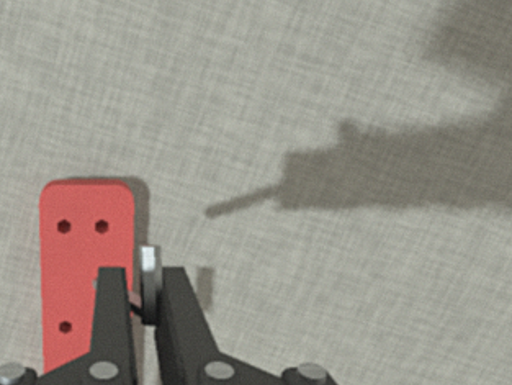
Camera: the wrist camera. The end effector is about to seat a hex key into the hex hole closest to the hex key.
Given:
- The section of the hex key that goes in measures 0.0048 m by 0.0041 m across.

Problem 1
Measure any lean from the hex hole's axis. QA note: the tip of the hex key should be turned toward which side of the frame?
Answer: Right

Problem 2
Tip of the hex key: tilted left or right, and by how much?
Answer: Left by 15°

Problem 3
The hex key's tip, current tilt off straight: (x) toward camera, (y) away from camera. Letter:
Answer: y

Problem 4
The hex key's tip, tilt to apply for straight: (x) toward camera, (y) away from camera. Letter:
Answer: x

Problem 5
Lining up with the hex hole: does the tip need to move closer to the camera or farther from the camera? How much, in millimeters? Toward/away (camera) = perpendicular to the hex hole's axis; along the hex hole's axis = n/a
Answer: 3.3 mm closer

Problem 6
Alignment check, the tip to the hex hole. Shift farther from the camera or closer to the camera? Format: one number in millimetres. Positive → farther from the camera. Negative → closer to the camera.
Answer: -3.3

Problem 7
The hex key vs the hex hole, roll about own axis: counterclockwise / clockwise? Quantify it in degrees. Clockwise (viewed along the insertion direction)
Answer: Unclear from this view: probably between 11° clockwise and 17° counterclockwise. I'd look again from closer, or from another side.

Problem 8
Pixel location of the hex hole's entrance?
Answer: (101, 226)

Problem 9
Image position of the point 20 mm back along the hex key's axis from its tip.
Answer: (121, 295)

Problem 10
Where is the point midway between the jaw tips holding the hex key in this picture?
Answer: (140, 303)

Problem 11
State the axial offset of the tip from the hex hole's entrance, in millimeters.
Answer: 36.7

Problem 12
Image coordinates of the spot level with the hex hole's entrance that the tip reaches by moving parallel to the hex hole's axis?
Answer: (98, 236)

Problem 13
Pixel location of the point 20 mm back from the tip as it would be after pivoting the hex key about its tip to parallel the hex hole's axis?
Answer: (100, 317)
